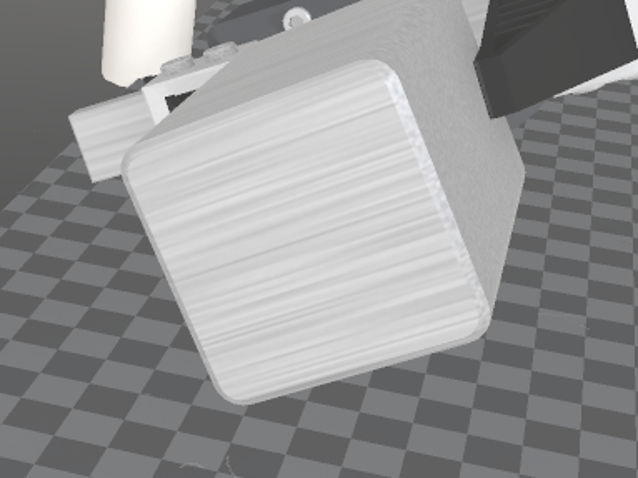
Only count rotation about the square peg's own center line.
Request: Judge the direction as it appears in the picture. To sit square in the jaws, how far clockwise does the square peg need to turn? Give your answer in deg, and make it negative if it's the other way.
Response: 4

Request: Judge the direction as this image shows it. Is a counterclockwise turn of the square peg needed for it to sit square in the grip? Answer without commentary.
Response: no

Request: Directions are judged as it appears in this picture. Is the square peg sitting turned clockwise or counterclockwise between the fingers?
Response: counterclockwise
